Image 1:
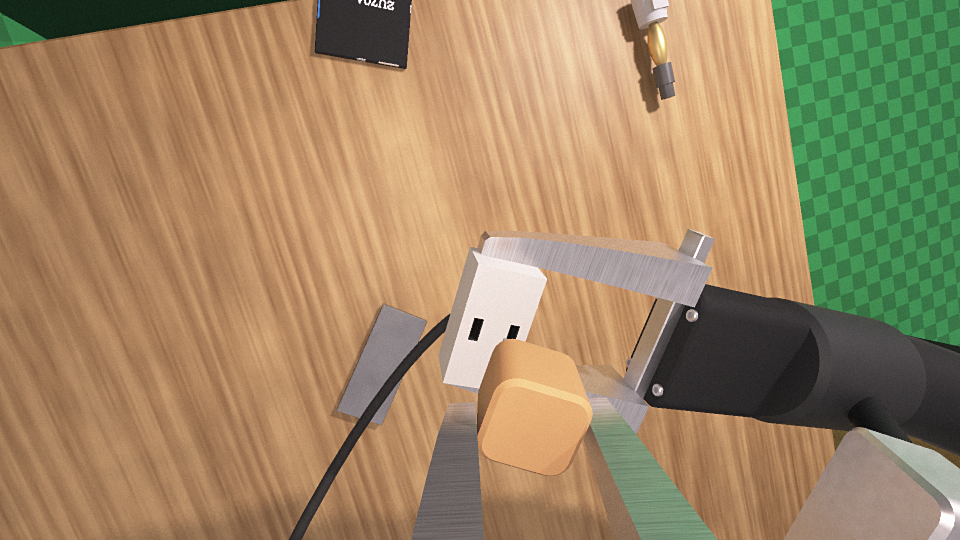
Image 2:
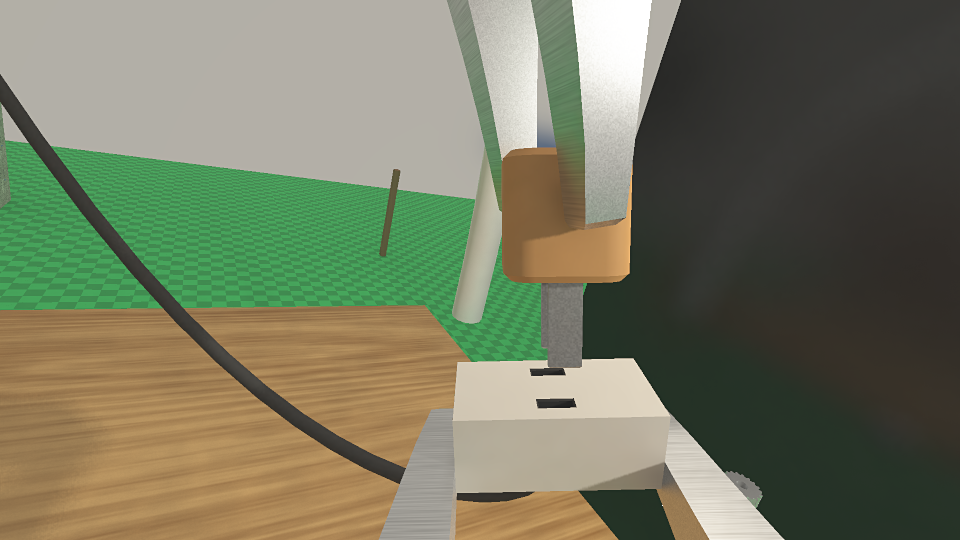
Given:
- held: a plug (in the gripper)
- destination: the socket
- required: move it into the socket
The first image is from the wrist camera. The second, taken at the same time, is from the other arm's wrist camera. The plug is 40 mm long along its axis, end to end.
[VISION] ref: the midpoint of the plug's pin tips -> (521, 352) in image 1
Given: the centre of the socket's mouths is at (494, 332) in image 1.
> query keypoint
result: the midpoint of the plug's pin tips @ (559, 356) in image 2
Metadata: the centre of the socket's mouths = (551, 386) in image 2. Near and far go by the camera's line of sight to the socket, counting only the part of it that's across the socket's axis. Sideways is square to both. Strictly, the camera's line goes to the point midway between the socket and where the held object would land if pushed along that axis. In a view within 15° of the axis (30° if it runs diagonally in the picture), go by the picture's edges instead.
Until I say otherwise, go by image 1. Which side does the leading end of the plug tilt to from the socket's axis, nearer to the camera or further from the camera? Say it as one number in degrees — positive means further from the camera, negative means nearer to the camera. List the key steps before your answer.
If it were straight, the plug would be seen about 34° from end-on
It's seen about 27° from end-on
Its tail end leans 34 - 27 = 7° nearer to the camera, so its leading end points further from the camera
Answer: 7

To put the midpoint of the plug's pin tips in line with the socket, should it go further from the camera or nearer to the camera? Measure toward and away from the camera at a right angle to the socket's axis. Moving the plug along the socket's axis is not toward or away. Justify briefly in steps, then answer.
Image 1: leading end at (521, 352), socket at (494, 332)
Image 2: leading end at (559, 356), socket at (551, 386)
Let g be the gap along the axis, d the offset away from image 1's camera, and s the offset to the right in image 1
s ≈ 5.5 mm
In image 1 it looks 8.9 mm out along the axis: 0.5 g + 0.87 d - 0.03 s = 8.9
In image 2 it looks 6.0 mm out along the axis: 0.85 g - 0.4 d - 0.35 s = 6.0
Solving: g = 11.2 mm, d = 4.0 mm
Answer: Nearer

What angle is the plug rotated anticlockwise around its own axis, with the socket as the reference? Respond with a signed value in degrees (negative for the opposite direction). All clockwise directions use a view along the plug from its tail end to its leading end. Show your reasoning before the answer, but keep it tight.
Across its leading end, its midline runs from (500, 346) to (543, 359)
Matched to the socket, that would run from (500, 346) to (543, 358)
So it's rolled about 2° clockwise
Answer: -2

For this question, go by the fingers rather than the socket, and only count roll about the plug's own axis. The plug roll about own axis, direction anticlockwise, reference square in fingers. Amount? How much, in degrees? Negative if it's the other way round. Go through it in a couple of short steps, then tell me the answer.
Across its leading end, its midline runs from (500, 346) to (543, 359)
Square in the fingers, that would run from (499, 352) to (544, 352)
So it's rolled about 19° clockwise
Answer: -19

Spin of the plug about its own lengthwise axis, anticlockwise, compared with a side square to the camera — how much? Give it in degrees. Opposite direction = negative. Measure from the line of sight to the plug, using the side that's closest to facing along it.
-27

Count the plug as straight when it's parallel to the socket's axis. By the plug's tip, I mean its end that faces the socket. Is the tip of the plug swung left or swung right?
It's swung right.
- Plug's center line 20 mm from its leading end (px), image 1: (527, 386)
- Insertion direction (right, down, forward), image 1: [-0.17, -0.34, 0.93]
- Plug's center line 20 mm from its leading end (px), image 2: (560, 258)
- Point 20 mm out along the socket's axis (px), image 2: (553, 304)
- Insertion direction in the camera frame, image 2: [0.02, 0.95, 0.31]
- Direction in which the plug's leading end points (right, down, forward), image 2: [0.01, 0.99, 0.13]
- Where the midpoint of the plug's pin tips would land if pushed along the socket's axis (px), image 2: (558, 404)
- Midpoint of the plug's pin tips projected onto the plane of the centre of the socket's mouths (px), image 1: (513, 335)

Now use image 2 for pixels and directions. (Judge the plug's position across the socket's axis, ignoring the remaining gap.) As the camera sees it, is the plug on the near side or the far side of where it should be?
the near side

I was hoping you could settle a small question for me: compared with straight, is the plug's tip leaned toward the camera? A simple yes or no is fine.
Yes

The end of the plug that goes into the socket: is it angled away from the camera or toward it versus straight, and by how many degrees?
Toward the camera, 11°
